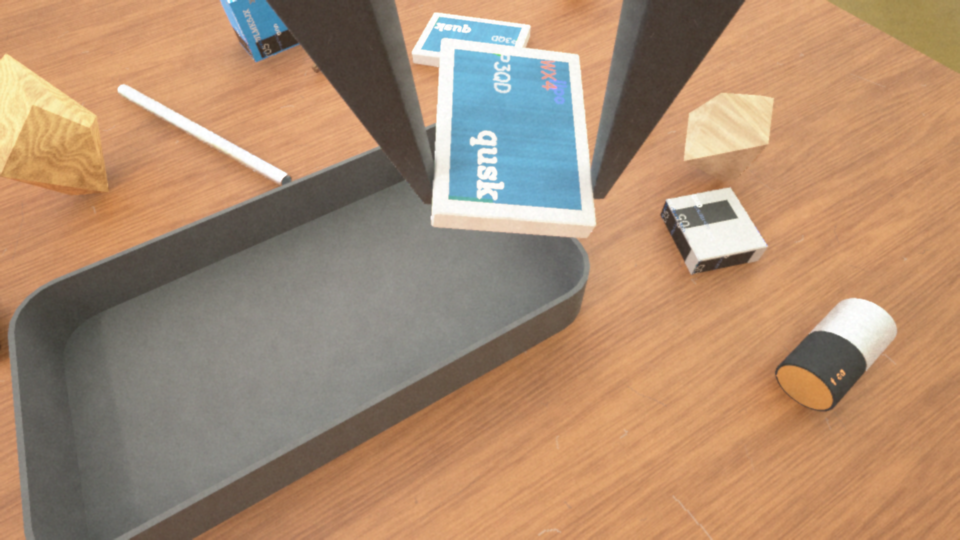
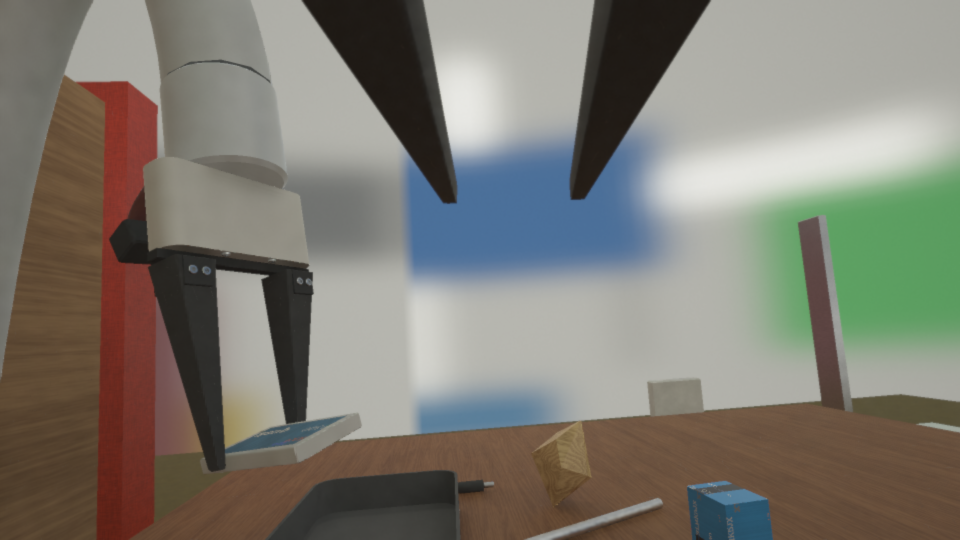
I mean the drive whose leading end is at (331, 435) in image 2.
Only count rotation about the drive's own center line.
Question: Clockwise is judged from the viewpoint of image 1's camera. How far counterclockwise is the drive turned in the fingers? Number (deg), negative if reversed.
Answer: -12
